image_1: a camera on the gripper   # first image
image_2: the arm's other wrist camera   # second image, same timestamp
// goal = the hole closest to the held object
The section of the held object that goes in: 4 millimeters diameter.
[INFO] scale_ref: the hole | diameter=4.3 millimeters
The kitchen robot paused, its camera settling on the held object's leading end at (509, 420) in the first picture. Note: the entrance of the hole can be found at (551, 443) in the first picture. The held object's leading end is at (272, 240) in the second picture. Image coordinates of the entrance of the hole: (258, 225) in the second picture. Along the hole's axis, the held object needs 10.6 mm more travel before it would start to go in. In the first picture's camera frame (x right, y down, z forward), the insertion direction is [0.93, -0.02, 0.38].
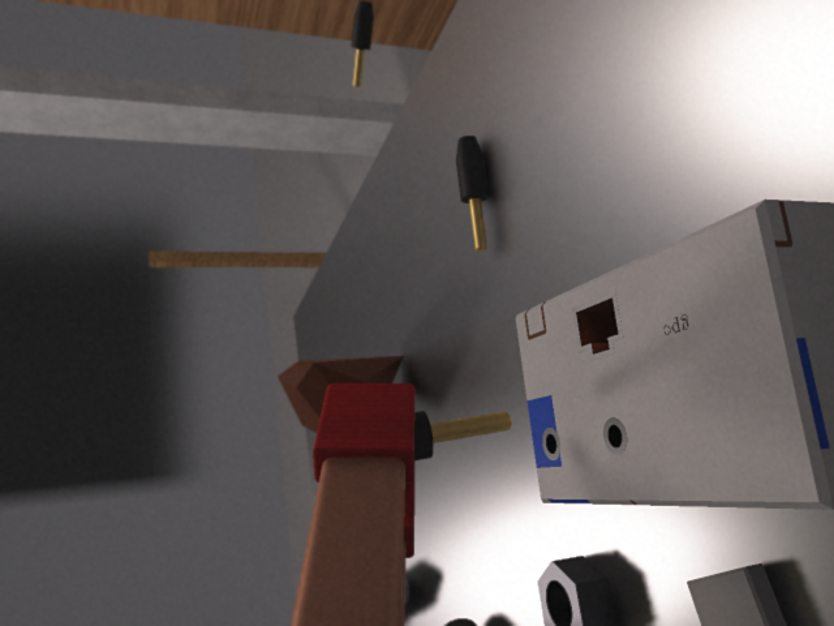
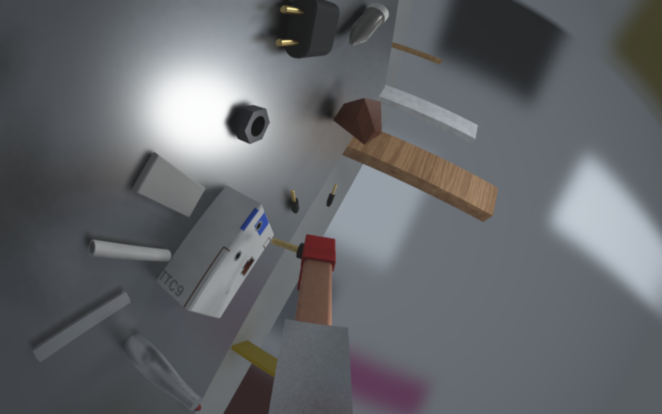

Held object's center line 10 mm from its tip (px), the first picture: (464, 427)
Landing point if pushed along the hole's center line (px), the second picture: (258, 232)
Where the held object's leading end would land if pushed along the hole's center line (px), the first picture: (553, 416)
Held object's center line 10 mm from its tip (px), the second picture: (287, 245)
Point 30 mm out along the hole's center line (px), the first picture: (422, 457)
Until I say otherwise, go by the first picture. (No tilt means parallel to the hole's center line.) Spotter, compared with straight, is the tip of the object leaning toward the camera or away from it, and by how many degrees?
Toward the camera, 8°
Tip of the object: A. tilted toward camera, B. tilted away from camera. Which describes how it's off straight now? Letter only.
A
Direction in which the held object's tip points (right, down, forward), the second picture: [-0.94, -0.28, 0.18]
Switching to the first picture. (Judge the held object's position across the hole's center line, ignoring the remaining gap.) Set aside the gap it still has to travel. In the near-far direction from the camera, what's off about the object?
It's too near the camera.
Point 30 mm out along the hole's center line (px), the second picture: (300, 249)
